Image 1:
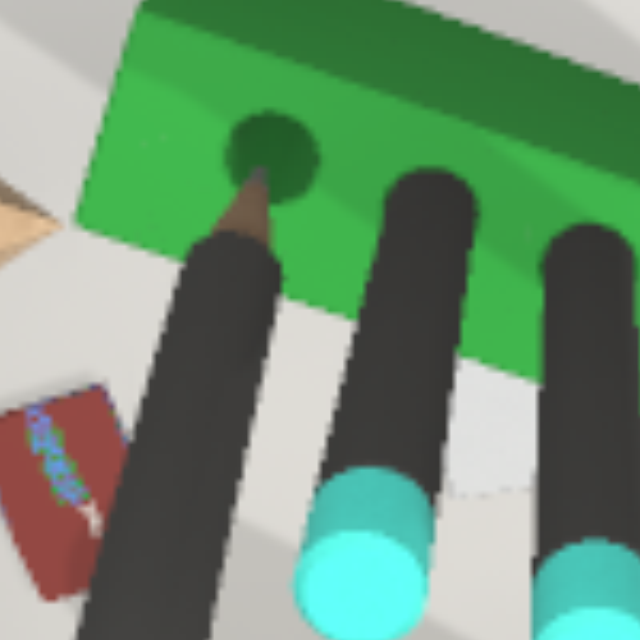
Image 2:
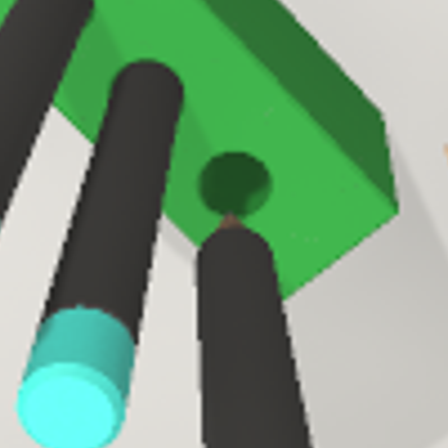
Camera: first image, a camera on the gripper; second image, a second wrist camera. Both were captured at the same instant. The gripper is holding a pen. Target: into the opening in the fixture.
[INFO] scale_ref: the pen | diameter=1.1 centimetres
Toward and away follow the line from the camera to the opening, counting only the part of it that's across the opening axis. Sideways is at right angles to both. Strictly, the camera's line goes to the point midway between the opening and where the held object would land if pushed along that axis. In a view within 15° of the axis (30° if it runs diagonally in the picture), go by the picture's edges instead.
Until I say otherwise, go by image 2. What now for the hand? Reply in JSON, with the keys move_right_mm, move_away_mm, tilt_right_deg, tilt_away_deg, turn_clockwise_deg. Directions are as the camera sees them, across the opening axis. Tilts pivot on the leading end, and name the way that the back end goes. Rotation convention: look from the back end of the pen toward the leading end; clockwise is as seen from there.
{"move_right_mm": 0.6, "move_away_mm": -1.3, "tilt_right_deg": -3, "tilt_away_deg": 9, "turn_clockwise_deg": 0}
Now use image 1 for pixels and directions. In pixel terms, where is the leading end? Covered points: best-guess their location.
[260, 170]
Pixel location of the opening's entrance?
[270, 160]
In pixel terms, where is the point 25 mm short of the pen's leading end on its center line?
[230, 281]
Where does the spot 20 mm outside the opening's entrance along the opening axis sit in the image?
[245, 216]
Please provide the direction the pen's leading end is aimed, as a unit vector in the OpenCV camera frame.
[-0.06, -0.56, 0.83]
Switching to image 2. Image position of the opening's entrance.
[234, 186]
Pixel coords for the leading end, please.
[228, 215]
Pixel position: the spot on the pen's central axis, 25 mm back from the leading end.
[235, 266]
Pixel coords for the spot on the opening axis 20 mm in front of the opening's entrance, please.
[230, 241]
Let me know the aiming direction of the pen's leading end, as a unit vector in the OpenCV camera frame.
[-0.06, -0.35, 0.94]
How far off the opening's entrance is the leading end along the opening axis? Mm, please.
8.1 mm
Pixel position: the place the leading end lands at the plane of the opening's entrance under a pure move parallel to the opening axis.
[230, 193]
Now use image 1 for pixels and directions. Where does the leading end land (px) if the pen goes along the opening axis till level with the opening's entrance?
[270, 148]
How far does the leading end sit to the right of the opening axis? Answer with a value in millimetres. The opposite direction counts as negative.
-0.6
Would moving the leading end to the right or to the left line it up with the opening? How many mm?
0.6 mm right
